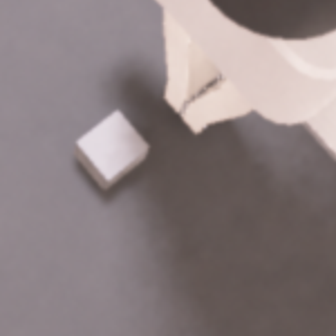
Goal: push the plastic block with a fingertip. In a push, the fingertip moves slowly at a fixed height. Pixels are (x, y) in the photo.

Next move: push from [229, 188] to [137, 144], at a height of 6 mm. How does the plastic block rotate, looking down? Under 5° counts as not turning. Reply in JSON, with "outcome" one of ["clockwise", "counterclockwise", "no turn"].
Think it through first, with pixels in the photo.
In the photo, it goes mostly left.
The center of mass is at [110, 150].
The push's line passes above the center of mass.
Pushing left, above the center of mass, turns it counterclockwise.
Answer: {"outcome": "counterclockwise"}
